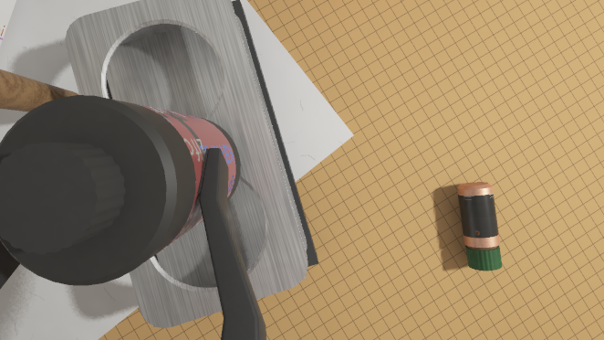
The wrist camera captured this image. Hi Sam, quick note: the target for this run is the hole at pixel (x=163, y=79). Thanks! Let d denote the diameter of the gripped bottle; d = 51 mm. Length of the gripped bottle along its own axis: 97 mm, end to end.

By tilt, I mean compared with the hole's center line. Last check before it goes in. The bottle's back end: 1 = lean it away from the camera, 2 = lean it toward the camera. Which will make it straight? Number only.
2

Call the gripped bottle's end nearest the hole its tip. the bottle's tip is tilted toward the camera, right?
yes

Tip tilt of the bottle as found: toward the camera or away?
As found, the tip is tilted 1.6° toward the camera.

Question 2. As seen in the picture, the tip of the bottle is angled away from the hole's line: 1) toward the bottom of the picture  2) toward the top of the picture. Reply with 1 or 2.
2

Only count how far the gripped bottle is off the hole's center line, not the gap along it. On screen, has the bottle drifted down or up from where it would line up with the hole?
Down

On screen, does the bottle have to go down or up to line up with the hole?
Up

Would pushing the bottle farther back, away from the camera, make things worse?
No

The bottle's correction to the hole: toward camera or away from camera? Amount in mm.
Away from camera, 25 mm.

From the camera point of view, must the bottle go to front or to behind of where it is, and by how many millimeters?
To behind, 25 mm
